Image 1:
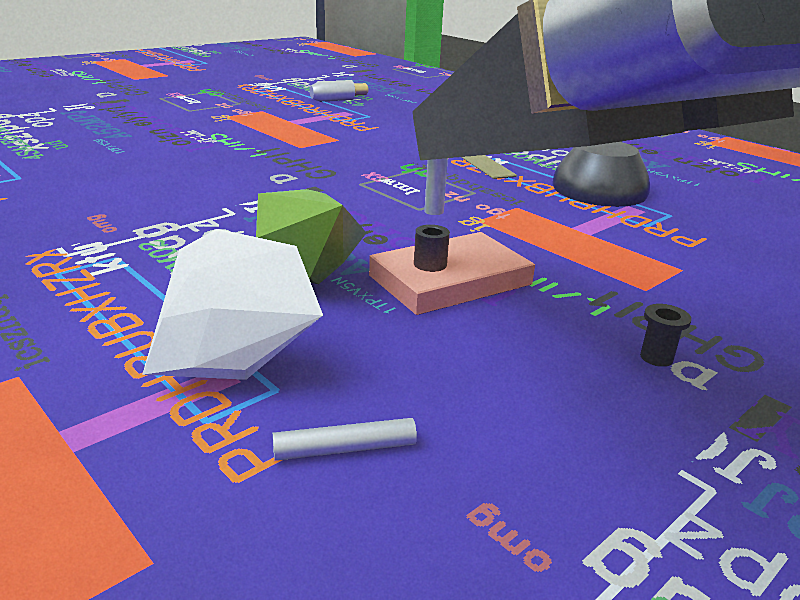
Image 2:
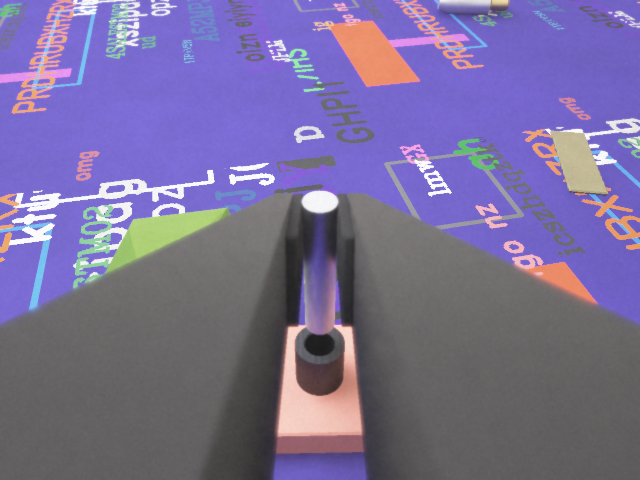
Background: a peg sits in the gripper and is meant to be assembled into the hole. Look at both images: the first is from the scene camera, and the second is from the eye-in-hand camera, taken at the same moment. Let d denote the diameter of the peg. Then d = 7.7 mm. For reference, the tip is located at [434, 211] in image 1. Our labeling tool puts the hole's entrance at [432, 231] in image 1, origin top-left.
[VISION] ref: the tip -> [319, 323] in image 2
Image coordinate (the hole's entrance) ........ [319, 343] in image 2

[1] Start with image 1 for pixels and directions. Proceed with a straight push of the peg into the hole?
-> Yes. It's lined up and straight, so guide it straight in.
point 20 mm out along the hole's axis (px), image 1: [436, 183]
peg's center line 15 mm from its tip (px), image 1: [436, 175]
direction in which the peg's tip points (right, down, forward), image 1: [-0.04, 0.88, 0.48]
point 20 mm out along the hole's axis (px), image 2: [320, 292]
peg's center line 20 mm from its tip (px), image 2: [319, 268]
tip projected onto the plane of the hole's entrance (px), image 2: [319, 343]
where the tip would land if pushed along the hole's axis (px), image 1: [432, 231]
